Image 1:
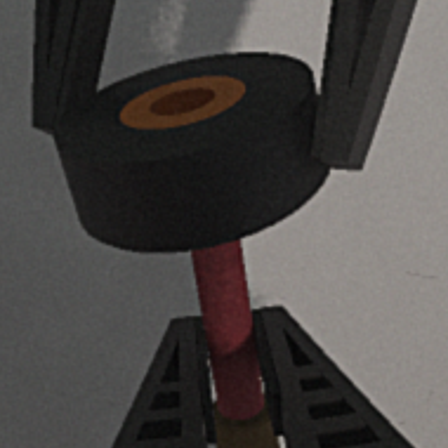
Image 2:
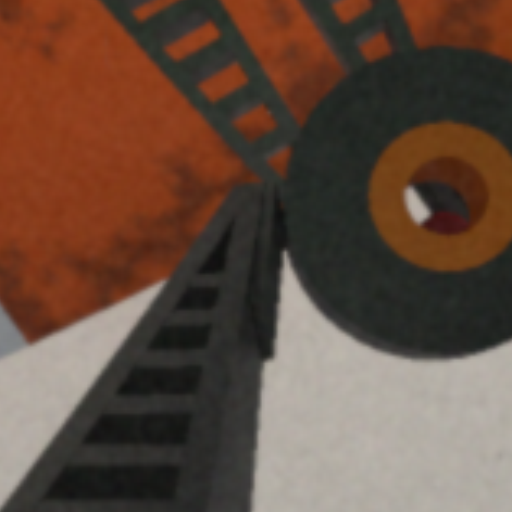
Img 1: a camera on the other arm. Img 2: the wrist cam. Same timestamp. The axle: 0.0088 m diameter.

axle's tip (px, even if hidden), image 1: (206, 188)
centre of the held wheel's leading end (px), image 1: (204, 187)
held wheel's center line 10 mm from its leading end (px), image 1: (190, 132)
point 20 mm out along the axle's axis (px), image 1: (190, 78)
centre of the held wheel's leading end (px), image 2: (431, 216)
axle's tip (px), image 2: (444, 241)
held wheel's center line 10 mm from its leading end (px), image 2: (441, 203)
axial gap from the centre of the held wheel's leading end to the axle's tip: 2.2 mm
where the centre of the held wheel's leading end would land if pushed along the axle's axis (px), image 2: (431, 219)
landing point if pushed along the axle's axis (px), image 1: (206, 199)

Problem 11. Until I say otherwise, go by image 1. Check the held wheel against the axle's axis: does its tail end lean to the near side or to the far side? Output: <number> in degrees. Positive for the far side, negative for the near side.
3

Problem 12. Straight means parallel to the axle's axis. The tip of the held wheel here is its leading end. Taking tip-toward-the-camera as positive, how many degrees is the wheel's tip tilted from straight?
3 degrees

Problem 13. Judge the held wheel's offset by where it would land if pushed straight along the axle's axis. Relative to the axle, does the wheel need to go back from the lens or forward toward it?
Back from the lens, 3.7 mm.

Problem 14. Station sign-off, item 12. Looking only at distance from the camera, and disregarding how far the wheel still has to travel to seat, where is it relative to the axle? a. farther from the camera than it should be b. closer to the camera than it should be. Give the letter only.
b

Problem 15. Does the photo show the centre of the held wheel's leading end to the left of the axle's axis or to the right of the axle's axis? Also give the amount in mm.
0.3 mm left

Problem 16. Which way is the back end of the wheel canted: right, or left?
It's canted left.
